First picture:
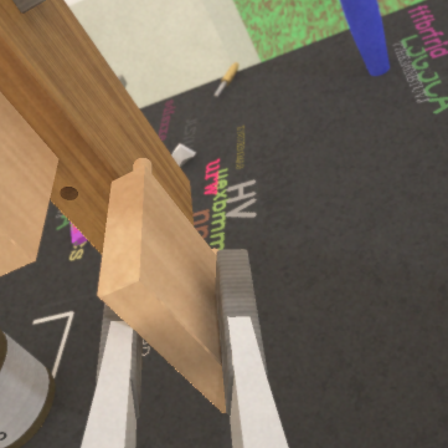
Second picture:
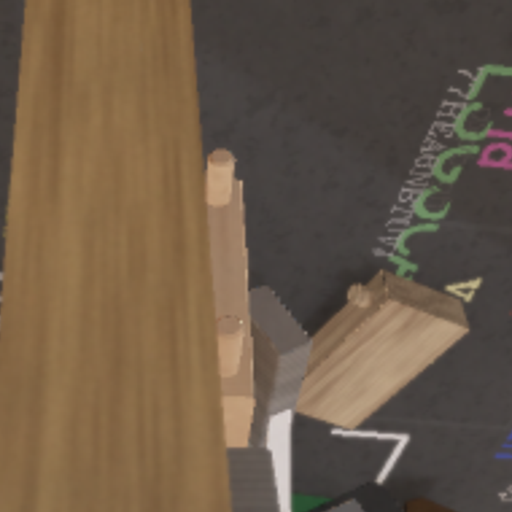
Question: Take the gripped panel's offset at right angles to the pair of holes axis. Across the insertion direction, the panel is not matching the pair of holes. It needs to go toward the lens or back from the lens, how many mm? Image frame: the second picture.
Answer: Toward the lens, 2.8 mm.

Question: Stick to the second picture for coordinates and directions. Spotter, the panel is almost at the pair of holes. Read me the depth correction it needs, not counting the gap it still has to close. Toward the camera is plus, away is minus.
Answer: +2.8 mm

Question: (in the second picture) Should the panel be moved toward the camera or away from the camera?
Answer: toward the camera

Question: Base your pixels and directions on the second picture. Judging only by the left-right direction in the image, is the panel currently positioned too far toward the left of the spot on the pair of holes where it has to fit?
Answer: No

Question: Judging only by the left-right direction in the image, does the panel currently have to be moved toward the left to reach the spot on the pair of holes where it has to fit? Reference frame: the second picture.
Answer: Yes
